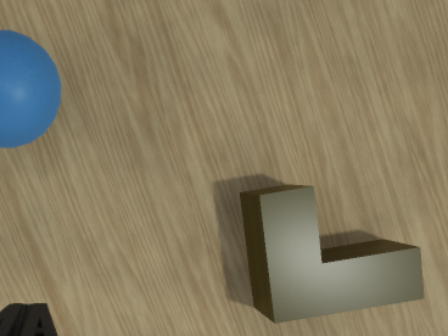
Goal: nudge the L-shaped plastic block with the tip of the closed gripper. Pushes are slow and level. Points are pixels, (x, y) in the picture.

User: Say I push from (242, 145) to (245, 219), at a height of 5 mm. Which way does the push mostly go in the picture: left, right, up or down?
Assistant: down

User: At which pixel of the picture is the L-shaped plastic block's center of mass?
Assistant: (314, 261)

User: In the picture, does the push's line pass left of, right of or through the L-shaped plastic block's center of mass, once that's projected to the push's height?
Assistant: Left of it

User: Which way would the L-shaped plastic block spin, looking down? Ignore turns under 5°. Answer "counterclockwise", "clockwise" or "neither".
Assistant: counterclockwise
